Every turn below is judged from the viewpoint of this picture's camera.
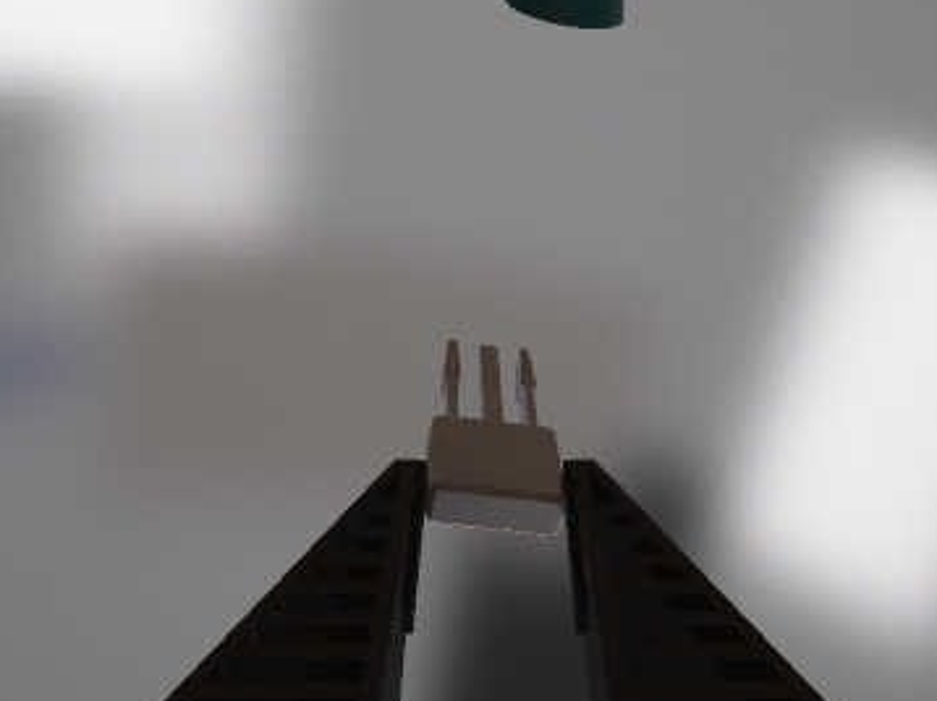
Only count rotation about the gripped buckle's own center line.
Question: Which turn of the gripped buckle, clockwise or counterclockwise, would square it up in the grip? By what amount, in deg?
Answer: Counterclockwise, 10°
